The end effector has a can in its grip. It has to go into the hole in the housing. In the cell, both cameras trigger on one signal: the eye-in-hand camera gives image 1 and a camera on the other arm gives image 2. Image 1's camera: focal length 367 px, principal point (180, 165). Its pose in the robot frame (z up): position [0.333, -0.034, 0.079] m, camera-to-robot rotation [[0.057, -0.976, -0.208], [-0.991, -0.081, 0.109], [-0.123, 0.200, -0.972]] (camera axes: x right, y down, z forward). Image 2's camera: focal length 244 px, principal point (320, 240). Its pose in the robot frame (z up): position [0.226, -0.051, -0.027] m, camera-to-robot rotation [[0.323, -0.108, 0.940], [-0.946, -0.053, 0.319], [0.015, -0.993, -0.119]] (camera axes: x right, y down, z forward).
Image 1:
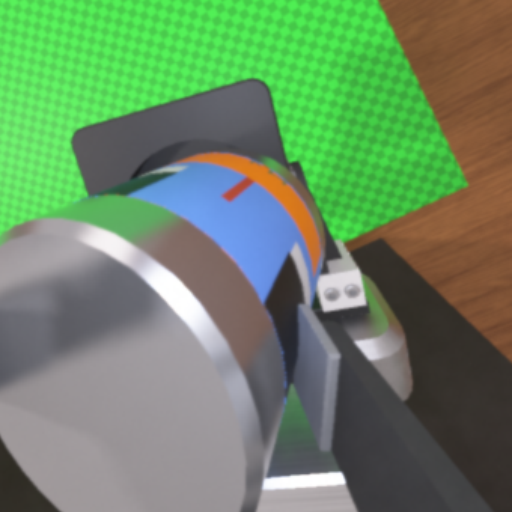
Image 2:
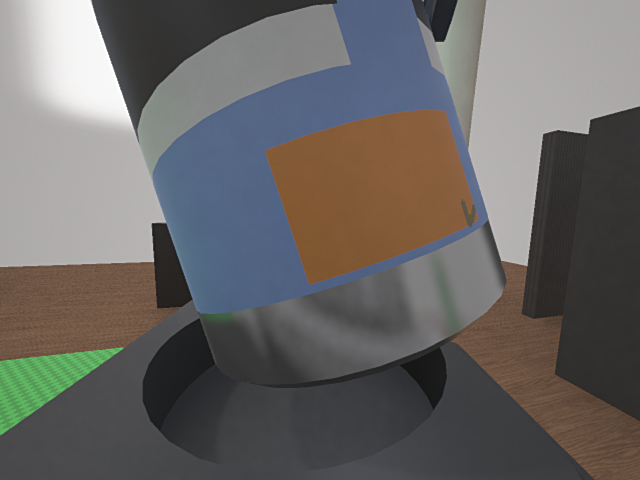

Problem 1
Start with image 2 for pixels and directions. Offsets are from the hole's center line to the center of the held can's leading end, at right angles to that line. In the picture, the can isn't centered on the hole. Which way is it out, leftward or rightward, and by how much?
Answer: Rightward, 12.6 mm
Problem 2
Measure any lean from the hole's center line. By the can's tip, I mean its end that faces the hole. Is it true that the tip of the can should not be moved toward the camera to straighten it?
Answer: Yes
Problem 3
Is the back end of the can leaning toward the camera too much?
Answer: No
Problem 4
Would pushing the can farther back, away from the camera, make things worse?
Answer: No
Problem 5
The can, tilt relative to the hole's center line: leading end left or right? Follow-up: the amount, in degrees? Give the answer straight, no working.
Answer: 18° right
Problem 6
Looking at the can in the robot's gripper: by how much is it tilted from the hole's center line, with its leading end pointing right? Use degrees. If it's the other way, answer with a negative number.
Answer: 18
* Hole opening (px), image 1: (201, 223)
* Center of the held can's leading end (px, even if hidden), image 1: (233, 232)
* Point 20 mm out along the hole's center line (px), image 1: (196, 244)
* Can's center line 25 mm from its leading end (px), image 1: (207, 260)
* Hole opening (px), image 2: (301, 335)
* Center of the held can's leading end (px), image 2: (351, 302)
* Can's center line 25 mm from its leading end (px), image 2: (319, 205)
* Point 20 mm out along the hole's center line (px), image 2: (300, 259)
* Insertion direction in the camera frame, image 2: [0.01, 0.99, 0.12]
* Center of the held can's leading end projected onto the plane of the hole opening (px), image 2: (350, 339)
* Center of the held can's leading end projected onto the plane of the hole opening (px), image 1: (233, 222)
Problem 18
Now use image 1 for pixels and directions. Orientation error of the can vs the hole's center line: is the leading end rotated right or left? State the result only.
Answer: Right
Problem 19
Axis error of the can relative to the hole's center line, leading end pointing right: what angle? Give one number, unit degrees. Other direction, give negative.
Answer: 18
